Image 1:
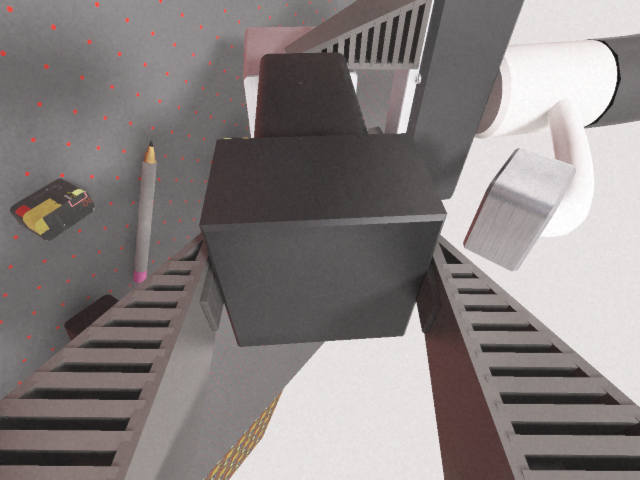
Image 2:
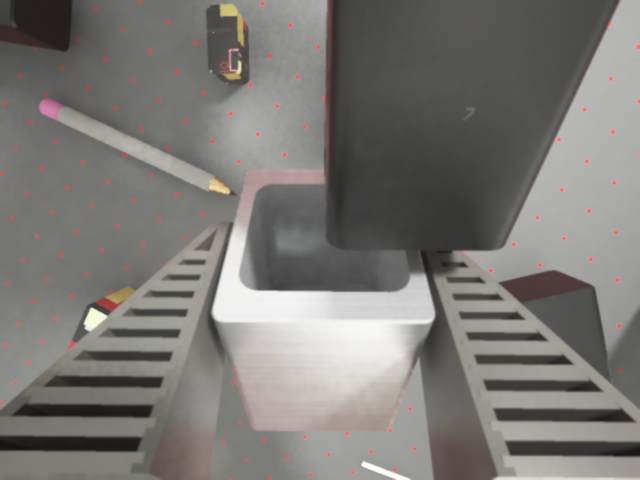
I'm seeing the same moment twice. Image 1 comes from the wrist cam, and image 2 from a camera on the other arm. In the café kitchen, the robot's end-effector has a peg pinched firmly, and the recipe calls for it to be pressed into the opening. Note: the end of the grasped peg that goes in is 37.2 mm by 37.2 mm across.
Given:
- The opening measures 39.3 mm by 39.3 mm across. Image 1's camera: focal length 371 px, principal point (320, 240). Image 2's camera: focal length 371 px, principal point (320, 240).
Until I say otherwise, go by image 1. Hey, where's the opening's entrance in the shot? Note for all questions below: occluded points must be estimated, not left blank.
(302, 119)
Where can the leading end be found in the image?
(303, 94)
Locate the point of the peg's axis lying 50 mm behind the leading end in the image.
(310, 156)
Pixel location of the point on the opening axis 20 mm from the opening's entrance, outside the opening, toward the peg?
(306, 140)
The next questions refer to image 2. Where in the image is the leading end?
(402, 199)
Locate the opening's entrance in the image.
(324, 230)
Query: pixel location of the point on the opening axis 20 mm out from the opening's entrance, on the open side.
(325, 163)
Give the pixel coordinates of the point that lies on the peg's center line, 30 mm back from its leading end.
(428, 66)
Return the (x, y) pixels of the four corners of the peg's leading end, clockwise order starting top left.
(327, 160), (456, 161), (503, 251), (330, 250)
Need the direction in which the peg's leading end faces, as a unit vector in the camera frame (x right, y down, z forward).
[-0.01, 0.74, 0.67]
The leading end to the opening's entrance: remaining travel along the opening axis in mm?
10.2 mm
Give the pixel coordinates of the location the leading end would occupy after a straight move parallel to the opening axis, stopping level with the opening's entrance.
(396, 230)
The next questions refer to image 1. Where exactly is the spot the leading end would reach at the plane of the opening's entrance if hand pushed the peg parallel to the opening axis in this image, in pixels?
(301, 84)
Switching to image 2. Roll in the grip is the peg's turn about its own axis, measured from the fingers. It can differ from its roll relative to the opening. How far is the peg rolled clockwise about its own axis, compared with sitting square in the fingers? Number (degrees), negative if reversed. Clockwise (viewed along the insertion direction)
0
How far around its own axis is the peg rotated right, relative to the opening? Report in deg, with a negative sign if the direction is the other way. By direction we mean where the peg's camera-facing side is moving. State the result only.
1
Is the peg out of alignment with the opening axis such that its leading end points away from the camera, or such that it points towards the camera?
towards
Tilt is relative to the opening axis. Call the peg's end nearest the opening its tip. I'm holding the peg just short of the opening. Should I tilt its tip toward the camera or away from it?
Away from the camera.
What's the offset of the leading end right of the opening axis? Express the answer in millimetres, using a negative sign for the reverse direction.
18.3
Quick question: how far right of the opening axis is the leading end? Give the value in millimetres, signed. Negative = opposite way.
18.3
